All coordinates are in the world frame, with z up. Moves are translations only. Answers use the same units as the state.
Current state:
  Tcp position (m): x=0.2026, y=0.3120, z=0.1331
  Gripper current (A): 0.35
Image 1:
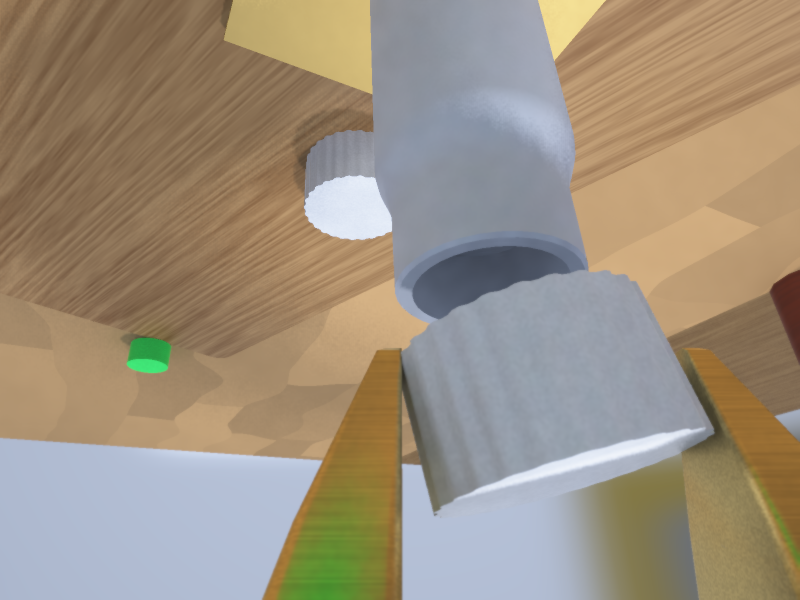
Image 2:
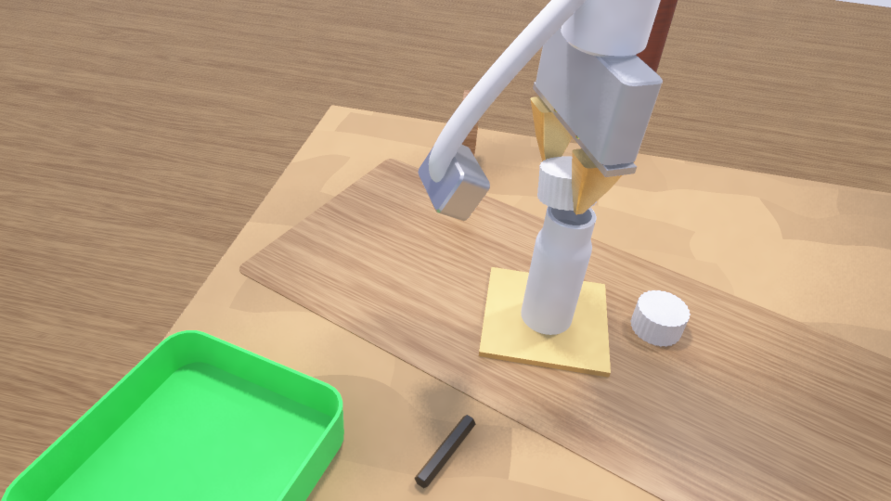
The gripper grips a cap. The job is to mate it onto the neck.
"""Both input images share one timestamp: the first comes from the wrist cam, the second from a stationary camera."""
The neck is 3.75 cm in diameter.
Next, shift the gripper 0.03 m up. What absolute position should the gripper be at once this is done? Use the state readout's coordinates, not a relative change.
x=0.2026, y=0.3120, z=0.1631
